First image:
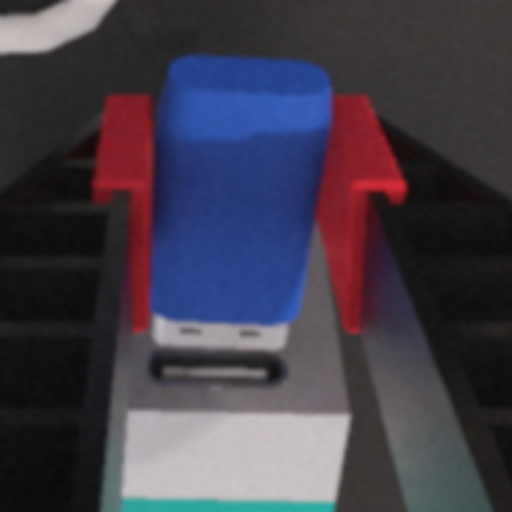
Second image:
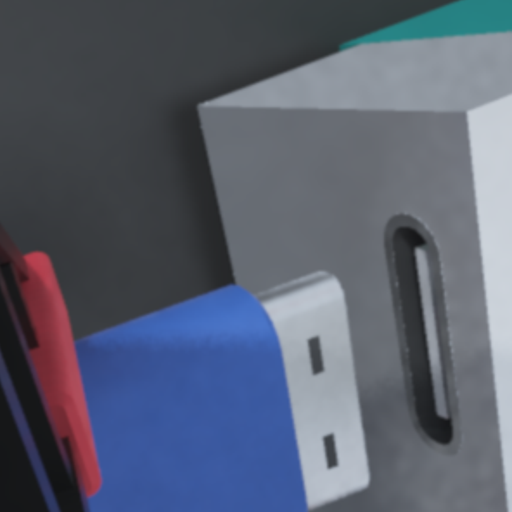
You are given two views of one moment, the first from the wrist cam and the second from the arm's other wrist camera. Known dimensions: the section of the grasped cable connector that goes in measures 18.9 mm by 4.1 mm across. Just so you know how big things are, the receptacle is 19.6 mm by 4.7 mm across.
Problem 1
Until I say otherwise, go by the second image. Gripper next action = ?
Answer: Swing the grasped cable connector's rear end 2.2° down in the image, pivoting on its tip. Shift the grasped cable connector 0.0007 m up in the image and 0.0014 m away from the camera. Then slide it straight in.
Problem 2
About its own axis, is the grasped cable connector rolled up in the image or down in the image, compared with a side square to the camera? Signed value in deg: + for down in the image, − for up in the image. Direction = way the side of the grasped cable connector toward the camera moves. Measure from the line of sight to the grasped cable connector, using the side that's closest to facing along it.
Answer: 28.1
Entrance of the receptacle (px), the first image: (215, 368)
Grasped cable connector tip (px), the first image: (218, 337)
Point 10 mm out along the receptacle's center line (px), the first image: (218, 321)
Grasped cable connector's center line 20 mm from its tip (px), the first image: (231, 231)
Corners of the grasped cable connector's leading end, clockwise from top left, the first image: (152, 323), (283, 329), (285, 351), (151, 345)
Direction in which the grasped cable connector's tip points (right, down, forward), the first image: [-0.06, 0.85, 0.53]
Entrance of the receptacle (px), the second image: (423, 339)
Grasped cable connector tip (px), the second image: (344, 383)
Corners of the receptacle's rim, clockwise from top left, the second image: (388, 223), (428, 231), (456, 451), (419, 432)
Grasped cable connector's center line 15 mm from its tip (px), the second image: (172, 448)
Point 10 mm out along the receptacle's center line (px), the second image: (317, 385)
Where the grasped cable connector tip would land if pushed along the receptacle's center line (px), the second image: (436, 344)
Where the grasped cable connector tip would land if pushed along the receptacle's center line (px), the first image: (215, 377)
